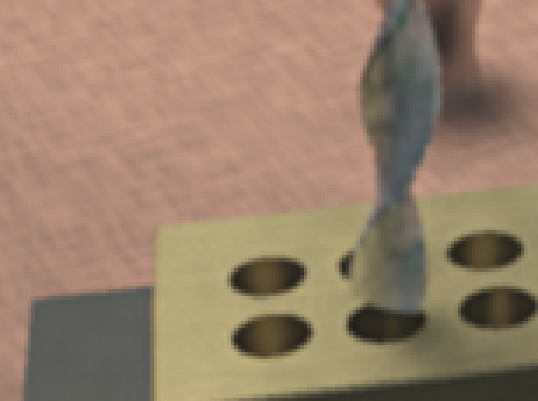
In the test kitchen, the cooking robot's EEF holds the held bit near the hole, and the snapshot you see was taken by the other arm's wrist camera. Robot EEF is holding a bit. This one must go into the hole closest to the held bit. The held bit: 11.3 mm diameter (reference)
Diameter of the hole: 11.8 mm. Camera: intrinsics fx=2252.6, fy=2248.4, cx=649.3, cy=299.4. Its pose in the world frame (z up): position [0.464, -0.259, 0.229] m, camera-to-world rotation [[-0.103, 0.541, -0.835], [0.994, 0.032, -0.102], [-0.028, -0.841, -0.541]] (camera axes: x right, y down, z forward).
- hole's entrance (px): [386, 321]
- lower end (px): [386, 299]
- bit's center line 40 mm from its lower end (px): [402, 40]
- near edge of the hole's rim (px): [388, 344]
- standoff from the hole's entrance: 1.8 mm
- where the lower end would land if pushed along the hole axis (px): [387, 310]
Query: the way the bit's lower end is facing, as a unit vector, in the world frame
[0.11, -0.13, -0.99]
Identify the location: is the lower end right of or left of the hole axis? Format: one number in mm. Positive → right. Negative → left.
0.4
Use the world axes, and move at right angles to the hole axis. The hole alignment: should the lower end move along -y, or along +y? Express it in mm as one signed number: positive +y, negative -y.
0.3
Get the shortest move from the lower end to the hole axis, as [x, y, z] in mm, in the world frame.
[3.0, 0.3, 0.0]
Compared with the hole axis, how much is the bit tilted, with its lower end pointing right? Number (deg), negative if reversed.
-9
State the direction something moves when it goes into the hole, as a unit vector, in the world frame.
[0.00, 0.00, -1.00]
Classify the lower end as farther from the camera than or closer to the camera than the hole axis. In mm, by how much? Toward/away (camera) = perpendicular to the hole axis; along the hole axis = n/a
farther, 2.9 mm
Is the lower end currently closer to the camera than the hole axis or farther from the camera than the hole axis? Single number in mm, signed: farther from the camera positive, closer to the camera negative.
2.9
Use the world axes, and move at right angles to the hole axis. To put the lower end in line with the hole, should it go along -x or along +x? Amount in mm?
+x, 3.0 mm
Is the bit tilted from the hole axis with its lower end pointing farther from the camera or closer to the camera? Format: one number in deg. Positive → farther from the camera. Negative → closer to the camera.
-4
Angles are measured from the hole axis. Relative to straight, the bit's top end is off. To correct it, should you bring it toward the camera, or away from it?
toward
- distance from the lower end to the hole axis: 3.0 mm
